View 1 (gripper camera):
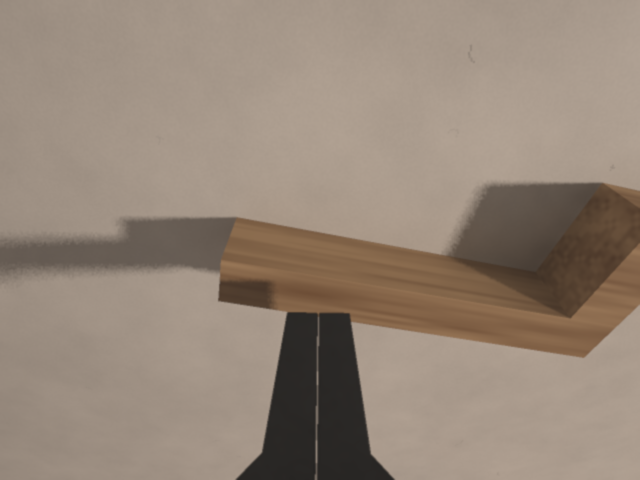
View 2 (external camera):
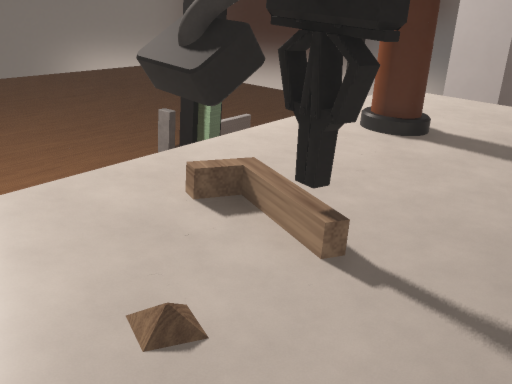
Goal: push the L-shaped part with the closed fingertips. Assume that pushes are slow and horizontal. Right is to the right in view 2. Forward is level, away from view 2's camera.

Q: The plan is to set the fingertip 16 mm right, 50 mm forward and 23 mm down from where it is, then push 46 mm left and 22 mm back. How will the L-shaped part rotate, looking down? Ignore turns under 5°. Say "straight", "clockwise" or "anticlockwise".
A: clockwise
